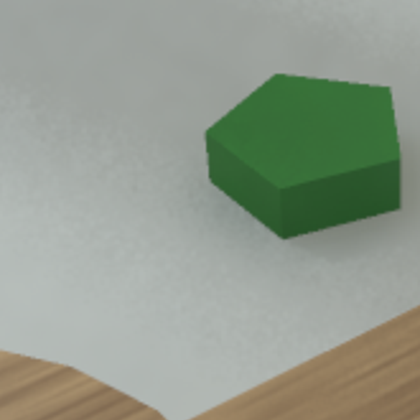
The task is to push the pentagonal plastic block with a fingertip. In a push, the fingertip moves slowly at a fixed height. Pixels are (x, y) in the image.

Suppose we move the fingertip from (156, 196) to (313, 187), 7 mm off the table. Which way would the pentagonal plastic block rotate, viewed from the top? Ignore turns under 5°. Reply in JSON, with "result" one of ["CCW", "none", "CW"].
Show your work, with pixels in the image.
In the image, it goes mostly right.
The center of mass is at (311, 151).
The push's line passes below the center of mass.
Pushing right, below the center of mass, turns it counterclockwise.
Answer: {"result": "CCW"}
